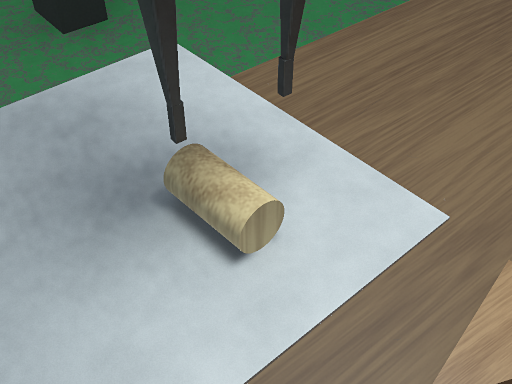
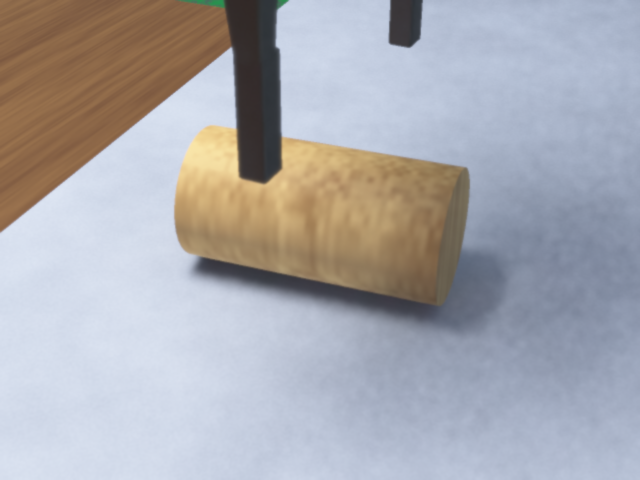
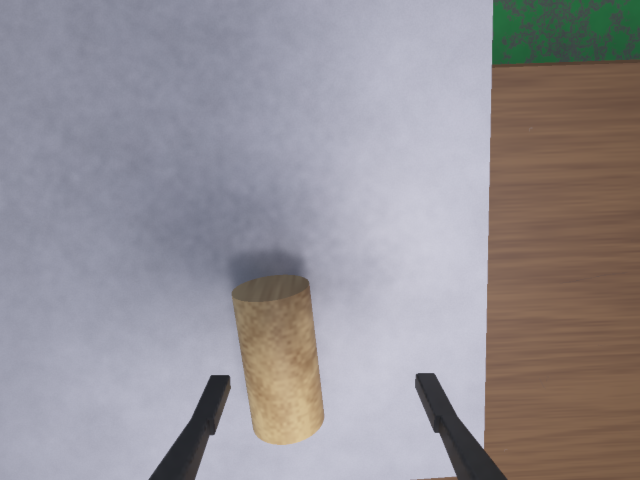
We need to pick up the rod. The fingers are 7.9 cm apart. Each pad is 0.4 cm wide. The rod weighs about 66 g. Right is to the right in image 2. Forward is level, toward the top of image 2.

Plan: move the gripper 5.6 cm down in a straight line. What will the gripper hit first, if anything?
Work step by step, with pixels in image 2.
Path of the gripper's tip: (342, 99) to (338, 277)
Height above the table: 7.1 cm to 1.6 cm
After 3.7 cm, a finger hits the rod at (401, 159).
Answer: The rod
